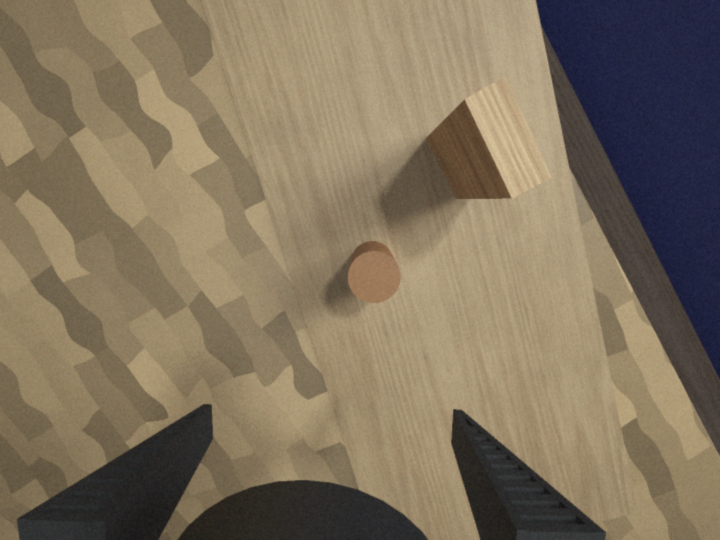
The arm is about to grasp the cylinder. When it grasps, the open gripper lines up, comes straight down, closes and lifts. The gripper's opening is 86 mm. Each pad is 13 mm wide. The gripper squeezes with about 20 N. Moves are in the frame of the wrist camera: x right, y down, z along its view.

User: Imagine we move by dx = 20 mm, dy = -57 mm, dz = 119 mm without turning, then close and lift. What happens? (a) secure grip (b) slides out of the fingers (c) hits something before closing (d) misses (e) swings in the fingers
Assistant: a

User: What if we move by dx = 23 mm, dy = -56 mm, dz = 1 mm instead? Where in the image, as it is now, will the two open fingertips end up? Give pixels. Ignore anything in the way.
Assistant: [277, 266] and [515, 271]

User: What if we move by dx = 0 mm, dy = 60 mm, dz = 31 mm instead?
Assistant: [238, 532] and [436, 537]

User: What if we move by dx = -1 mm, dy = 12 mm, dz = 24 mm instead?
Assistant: [229, 429] and [435, 434]

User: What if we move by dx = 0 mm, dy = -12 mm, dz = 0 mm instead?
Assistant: [212, 388] and [452, 393]
